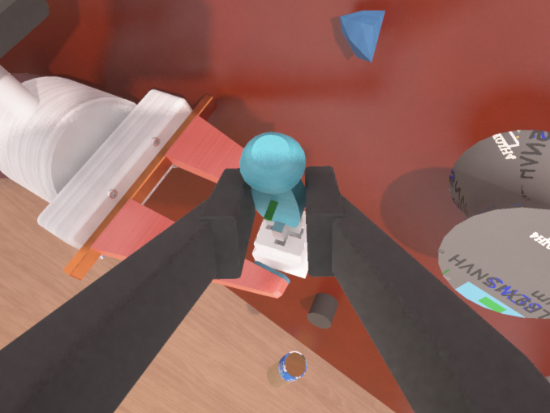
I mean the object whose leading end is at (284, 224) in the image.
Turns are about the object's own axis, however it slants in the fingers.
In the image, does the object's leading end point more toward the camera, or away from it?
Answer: away

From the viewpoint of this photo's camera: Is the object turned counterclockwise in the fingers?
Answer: no
